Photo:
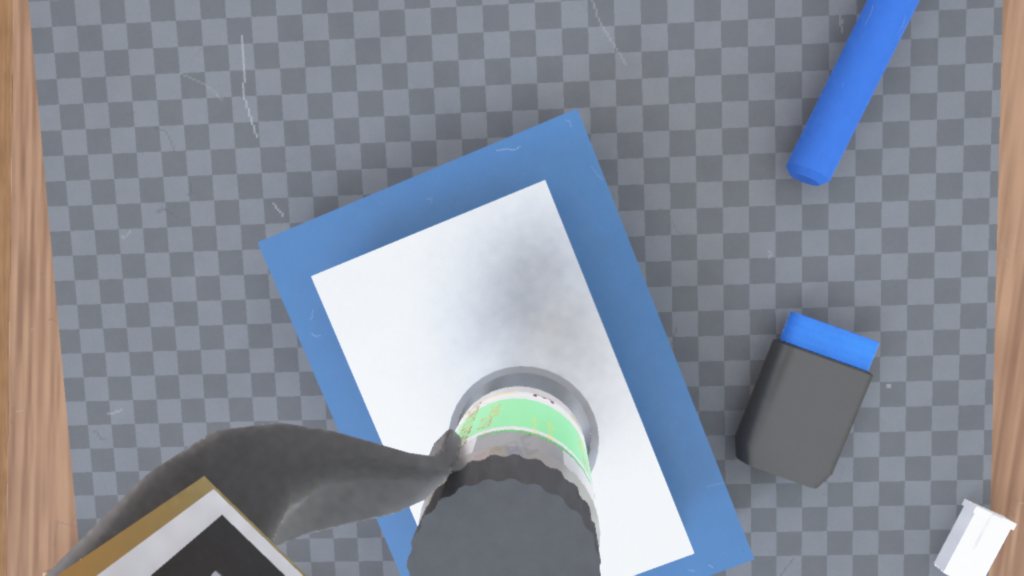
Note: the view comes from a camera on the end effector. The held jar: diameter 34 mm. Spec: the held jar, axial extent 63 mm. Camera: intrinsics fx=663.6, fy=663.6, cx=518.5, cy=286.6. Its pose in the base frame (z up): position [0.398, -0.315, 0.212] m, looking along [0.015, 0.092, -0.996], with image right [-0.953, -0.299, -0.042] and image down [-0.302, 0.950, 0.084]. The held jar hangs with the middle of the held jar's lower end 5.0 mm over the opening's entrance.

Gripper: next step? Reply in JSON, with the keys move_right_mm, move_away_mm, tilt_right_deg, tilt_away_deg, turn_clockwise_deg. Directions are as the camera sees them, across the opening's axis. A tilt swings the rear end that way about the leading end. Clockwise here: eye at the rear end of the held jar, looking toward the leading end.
{"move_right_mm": 0.7, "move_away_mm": -0.7, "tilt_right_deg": 0, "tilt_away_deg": 0, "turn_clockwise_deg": 0}

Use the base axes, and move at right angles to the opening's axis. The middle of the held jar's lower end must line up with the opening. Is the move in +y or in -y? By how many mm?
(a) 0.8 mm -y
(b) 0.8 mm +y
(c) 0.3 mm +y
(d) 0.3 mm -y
a

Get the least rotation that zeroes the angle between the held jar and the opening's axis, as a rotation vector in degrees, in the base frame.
[0, 0, 0]

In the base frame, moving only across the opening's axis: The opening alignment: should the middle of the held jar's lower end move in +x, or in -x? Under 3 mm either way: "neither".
neither

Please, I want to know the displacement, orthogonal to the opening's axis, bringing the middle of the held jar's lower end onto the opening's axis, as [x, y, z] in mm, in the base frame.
[-0.6, -0.8, 0.0]

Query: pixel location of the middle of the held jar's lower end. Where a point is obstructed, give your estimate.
(519, 449)

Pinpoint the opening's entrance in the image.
(523, 440)

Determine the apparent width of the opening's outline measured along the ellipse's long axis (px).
136 px

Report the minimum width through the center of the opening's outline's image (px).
132 px

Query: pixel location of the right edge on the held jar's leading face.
(576, 456)

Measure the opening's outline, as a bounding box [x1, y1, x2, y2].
[455, 373, 591, 506]

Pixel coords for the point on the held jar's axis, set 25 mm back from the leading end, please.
(514, 486)

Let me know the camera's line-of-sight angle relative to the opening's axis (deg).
18 degrees

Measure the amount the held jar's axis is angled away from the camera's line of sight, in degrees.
19 degrees

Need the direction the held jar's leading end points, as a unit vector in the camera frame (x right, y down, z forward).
[0.04, -0.08, 1.00]

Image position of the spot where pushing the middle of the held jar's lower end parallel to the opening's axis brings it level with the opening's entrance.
(520, 442)

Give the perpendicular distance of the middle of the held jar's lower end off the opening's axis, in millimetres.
1.0 mm
